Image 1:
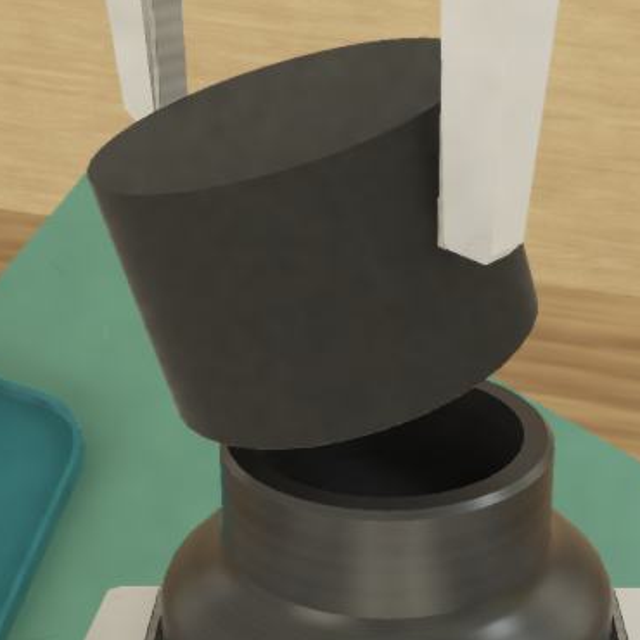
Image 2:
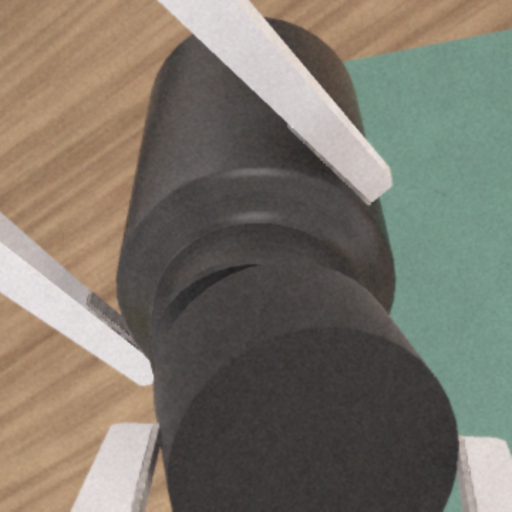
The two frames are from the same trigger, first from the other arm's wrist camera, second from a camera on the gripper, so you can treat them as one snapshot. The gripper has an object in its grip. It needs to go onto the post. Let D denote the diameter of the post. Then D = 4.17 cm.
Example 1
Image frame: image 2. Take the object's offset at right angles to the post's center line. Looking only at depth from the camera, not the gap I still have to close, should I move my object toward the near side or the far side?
Toward the far side.

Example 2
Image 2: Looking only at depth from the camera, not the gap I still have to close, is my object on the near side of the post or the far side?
It's on the near side.

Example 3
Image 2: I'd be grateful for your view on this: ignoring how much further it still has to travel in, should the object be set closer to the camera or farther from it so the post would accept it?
farther

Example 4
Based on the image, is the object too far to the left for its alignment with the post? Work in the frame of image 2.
No

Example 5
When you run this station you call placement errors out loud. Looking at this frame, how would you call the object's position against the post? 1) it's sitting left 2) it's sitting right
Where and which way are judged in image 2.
2

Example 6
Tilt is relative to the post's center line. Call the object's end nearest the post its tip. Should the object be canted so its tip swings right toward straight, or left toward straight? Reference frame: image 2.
Right

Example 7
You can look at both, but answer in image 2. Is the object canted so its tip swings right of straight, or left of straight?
Left

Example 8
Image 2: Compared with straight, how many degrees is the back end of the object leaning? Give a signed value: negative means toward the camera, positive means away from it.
-13°
